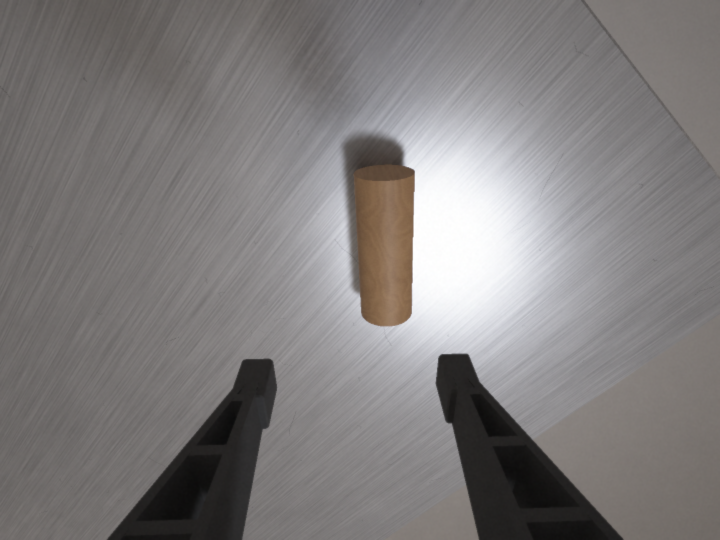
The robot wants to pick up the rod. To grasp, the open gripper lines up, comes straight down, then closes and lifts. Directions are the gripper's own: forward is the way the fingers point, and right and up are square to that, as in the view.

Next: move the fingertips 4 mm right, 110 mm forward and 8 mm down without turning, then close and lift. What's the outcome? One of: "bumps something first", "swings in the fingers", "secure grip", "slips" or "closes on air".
slips

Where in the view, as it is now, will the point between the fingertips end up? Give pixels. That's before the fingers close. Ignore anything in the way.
(360, 254)

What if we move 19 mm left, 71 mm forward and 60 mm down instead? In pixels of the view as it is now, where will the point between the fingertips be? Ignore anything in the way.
(323, 363)

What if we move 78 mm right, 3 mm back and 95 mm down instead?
(528, 525)

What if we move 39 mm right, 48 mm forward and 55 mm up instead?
(450, 179)

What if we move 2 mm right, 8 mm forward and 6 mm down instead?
(361, 368)

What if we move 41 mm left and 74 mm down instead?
(266, 500)

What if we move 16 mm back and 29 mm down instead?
(358, 466)

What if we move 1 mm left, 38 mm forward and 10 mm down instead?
(352, 329)
